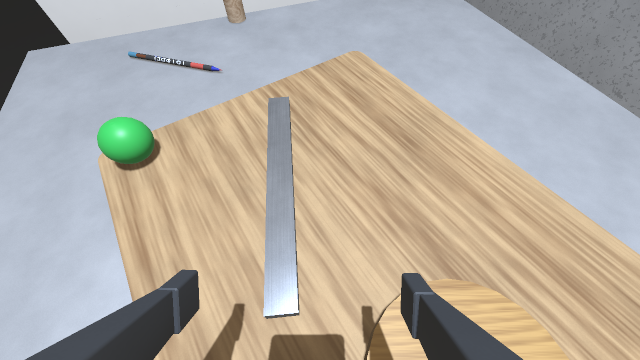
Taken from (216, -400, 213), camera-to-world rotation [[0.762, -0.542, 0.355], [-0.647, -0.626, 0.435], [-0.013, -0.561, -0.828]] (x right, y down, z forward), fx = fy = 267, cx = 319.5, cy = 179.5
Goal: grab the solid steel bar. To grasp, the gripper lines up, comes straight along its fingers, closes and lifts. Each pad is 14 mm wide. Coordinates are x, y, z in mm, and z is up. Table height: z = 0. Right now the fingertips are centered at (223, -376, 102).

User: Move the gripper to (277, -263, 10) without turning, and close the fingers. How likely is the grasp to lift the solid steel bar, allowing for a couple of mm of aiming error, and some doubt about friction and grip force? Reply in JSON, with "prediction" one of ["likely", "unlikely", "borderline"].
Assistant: {"prediction": "likely"}

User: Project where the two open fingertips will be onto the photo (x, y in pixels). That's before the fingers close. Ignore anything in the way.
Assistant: (235, 174) and (320, 175)
